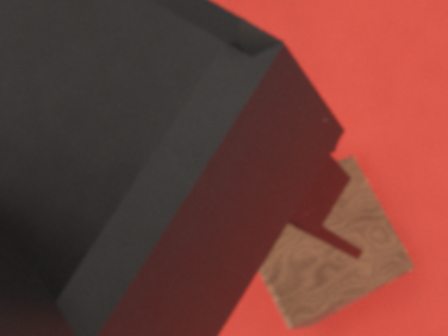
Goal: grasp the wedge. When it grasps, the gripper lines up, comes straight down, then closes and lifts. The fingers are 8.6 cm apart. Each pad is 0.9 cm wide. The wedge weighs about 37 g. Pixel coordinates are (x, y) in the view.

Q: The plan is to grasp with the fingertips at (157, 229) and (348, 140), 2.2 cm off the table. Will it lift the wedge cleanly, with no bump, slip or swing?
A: No.
